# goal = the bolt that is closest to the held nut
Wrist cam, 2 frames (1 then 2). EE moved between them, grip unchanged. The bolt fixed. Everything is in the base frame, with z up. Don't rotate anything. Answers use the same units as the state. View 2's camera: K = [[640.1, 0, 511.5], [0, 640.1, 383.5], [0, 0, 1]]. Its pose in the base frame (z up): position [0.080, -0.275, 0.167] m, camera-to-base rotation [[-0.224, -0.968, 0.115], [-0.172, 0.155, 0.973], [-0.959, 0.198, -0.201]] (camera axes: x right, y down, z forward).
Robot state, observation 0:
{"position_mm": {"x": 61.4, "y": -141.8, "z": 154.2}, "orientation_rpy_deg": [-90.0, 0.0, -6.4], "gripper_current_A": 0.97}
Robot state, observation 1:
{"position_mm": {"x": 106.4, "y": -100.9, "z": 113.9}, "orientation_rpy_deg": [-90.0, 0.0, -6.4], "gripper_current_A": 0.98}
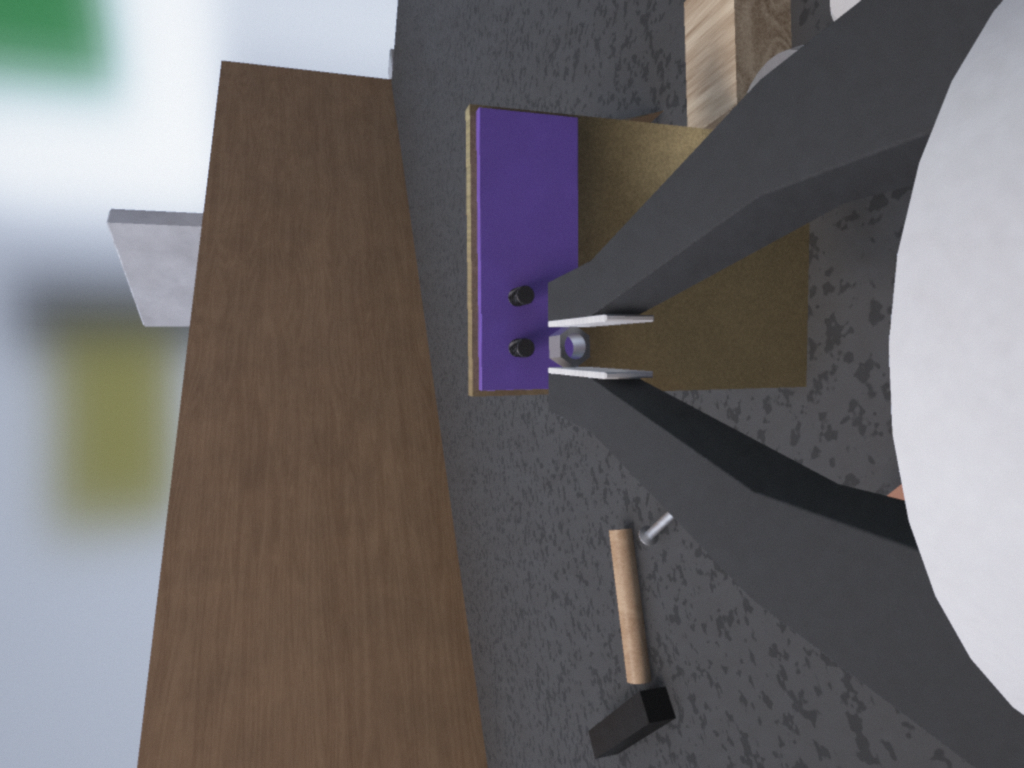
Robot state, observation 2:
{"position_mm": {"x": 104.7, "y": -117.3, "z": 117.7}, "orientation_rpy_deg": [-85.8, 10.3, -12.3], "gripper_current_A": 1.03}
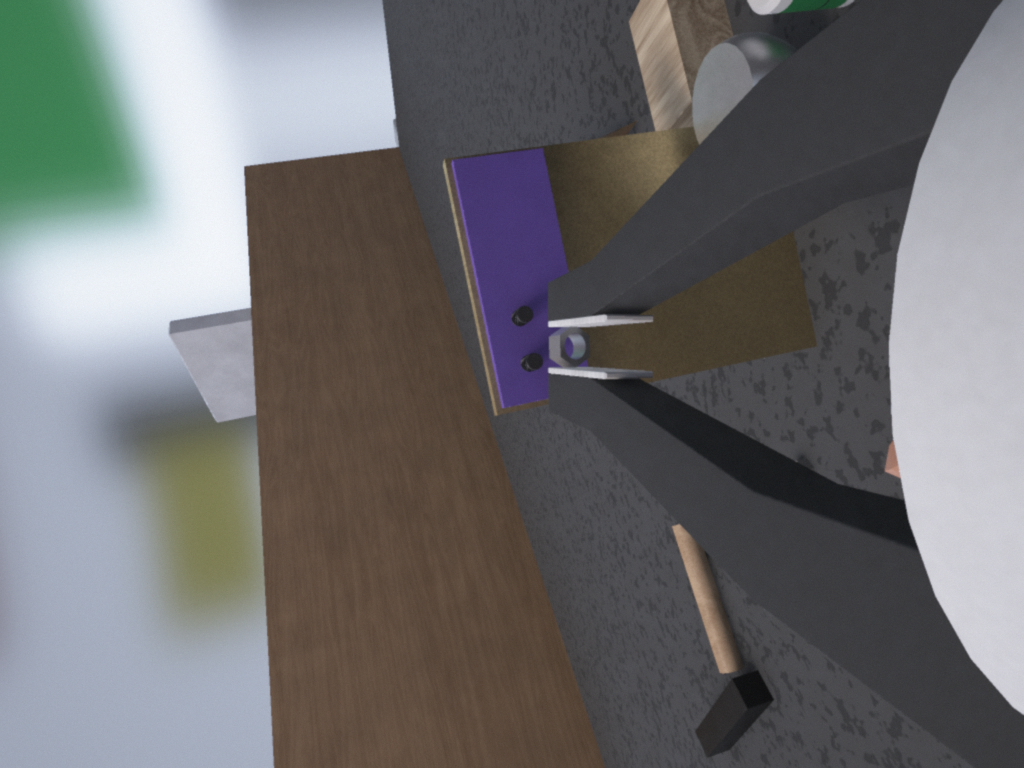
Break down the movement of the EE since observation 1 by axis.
{"x": -1.7, "y": -16.4, "z": 3.8}
